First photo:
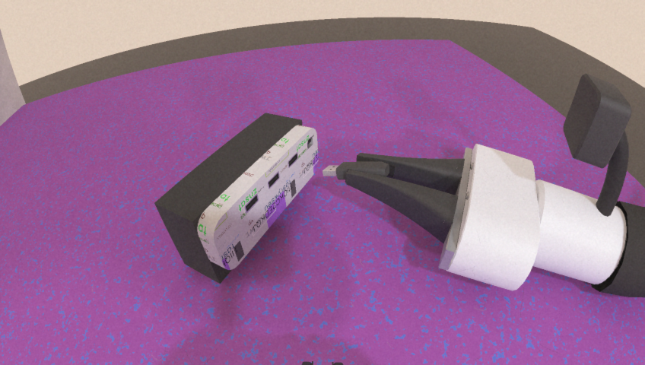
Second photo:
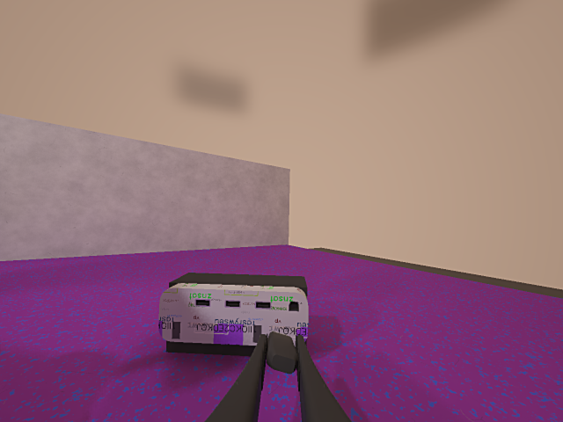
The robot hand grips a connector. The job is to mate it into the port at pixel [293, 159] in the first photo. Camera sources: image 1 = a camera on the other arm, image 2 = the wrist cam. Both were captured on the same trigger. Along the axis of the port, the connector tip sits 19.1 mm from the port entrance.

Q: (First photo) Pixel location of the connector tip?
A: (326, 170)

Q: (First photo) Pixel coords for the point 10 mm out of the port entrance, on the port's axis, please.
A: (305, 163)

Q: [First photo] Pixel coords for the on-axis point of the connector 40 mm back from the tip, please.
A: (376, 170)

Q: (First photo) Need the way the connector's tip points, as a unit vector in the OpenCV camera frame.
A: [-0.89, -0.01, 0.45]

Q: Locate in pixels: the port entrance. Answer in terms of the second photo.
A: (263, 305)

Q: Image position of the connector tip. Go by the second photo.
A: (278, 336)

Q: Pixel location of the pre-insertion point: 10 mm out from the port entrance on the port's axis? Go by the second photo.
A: (261, 310)

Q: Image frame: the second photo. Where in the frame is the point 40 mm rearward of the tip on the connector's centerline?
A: (282, 357)

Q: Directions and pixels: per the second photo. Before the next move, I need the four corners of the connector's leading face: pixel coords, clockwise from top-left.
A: (271, 330), (287, 334), (285, 341), (270, 337)

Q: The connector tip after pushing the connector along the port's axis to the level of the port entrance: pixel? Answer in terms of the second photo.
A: (280, 323)

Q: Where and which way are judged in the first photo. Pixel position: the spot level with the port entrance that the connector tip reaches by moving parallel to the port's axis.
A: (304, 164)

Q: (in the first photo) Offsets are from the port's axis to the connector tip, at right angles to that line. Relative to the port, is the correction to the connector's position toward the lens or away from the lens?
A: Toward the lens

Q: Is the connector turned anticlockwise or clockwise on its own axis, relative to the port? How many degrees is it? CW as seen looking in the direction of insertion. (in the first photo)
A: clockwise, 14°

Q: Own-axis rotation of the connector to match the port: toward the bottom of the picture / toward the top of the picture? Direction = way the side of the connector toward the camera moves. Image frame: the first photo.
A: down

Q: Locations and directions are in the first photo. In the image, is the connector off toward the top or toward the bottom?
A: Bottom

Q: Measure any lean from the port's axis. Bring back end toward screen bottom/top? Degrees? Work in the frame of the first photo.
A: Toward screen bottom, 14°

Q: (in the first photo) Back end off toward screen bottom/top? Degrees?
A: Toward screen top, 14°

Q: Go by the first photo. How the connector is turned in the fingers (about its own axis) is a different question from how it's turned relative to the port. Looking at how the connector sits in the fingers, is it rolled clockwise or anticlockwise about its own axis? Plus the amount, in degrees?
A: clockwise, 14°

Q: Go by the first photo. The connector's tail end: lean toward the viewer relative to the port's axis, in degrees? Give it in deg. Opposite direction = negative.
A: 5

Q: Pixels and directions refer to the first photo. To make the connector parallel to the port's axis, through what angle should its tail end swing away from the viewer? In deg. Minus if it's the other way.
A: 5
